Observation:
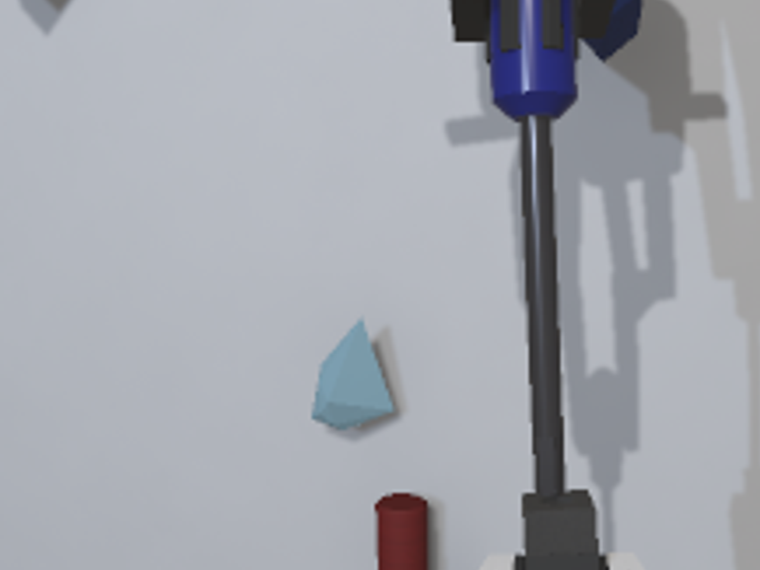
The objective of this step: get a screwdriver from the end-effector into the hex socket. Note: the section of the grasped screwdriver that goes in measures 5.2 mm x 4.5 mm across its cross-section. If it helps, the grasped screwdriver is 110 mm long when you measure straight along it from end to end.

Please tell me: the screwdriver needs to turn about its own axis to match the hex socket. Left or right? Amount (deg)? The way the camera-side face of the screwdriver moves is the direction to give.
Hard to tell from this view: somewhere between 57° left and 5° left. A closer look or another angle would help.
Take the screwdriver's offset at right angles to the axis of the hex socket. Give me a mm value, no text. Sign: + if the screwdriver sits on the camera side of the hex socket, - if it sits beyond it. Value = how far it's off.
-3.6
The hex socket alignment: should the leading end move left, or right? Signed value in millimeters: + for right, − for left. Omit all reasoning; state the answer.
1.1
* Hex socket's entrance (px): (557, 500)
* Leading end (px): (550, 493)
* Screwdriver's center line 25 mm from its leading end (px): (544, 343)
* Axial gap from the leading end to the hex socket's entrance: 0.2 mm
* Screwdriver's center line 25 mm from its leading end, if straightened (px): (544, 343)
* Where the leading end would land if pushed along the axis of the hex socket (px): (550, 494)
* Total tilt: 0°
